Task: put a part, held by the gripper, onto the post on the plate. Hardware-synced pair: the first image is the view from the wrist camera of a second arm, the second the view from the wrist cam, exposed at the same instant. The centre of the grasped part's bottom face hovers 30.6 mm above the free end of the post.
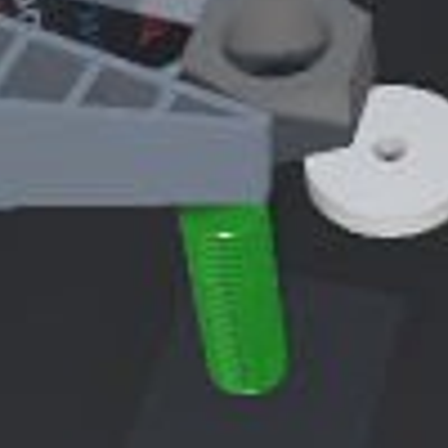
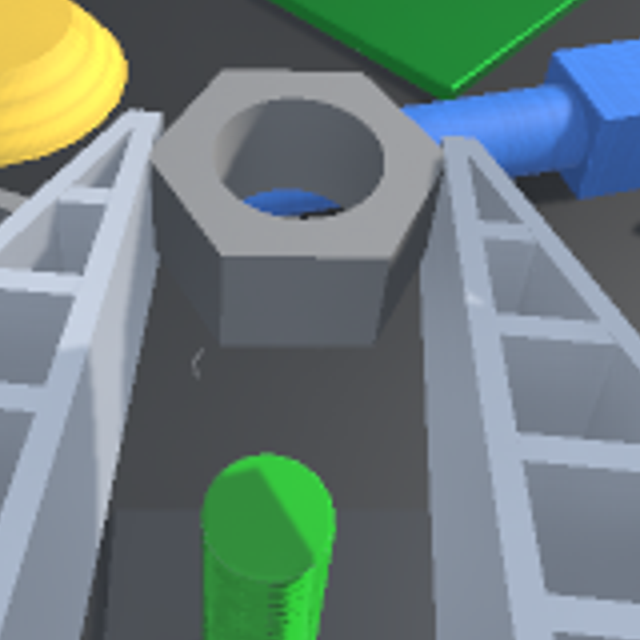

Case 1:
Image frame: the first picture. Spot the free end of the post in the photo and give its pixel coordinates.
(222, 201)
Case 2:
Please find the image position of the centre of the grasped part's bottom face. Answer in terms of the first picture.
(283, 99)
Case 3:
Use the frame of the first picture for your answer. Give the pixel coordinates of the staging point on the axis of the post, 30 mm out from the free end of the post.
(203, 81)
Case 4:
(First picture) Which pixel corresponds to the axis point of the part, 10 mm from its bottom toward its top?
(278, 54)
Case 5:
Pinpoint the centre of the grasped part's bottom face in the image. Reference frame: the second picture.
(290, 246)
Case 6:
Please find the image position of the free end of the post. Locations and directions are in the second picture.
(268, 512)
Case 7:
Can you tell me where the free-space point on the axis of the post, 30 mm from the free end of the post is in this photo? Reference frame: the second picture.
(280, 360)
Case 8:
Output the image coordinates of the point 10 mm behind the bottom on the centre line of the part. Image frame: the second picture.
(296, 180)
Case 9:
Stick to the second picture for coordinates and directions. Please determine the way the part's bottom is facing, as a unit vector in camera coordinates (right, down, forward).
[-0.02, 0.74, 0.67]
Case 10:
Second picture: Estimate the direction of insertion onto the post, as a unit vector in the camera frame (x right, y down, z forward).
[-0.02, 0.75, 0.66]
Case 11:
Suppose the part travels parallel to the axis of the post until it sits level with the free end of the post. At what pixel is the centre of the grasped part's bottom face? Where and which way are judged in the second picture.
(277, 407)
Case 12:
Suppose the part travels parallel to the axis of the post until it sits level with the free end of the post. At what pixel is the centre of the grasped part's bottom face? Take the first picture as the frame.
(296, 222)
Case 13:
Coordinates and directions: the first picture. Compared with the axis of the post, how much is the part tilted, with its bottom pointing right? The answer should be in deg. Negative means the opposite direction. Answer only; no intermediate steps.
1
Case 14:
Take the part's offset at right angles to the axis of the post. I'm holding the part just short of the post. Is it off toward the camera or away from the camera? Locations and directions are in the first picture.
It's off toward the camera.
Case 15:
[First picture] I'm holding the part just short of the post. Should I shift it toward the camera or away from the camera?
I should shift it away from the camera.
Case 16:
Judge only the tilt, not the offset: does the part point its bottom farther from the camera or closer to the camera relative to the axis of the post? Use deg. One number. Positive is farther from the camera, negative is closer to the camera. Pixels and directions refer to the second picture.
1
